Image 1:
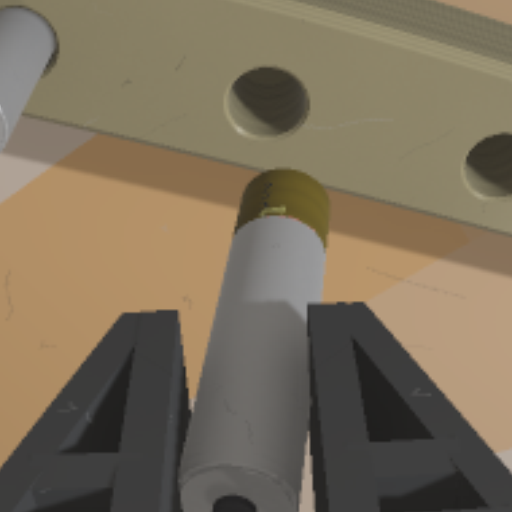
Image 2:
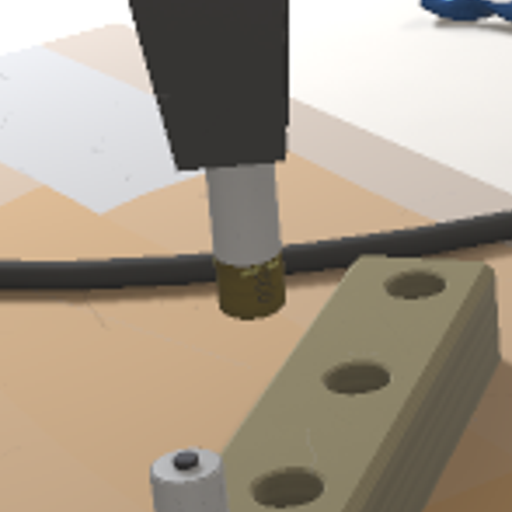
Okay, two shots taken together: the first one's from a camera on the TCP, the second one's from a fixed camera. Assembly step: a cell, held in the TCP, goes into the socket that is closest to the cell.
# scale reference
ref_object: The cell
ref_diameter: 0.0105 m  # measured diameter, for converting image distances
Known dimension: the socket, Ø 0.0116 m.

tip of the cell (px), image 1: x=286, y=204
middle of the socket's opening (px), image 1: x=266, y=104
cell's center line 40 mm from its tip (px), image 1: x=241, y=469
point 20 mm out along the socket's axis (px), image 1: x=263, y=175
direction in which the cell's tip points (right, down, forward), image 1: [0.13, -0.63, 0.77]
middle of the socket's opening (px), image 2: x=288, y=487
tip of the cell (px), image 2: x=252, y=304
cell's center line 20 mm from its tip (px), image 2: x=242, y=191
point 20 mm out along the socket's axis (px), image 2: x=276, y=375
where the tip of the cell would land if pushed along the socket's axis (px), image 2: x=271, y=479
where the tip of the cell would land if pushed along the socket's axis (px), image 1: x=286, y=87
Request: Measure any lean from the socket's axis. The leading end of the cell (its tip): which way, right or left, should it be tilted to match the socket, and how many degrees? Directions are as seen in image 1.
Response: Left, 5.0°
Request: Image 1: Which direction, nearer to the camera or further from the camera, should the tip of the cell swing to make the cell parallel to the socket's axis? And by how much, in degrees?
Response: further, 1.3°
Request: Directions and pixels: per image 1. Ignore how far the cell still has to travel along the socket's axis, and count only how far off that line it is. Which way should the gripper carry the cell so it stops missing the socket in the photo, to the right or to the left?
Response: It should carry it to the left.
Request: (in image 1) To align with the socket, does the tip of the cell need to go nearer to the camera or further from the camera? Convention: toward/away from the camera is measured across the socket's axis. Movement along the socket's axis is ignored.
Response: further
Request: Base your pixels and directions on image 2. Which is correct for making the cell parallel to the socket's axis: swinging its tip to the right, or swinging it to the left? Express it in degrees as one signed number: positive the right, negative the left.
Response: +0.7
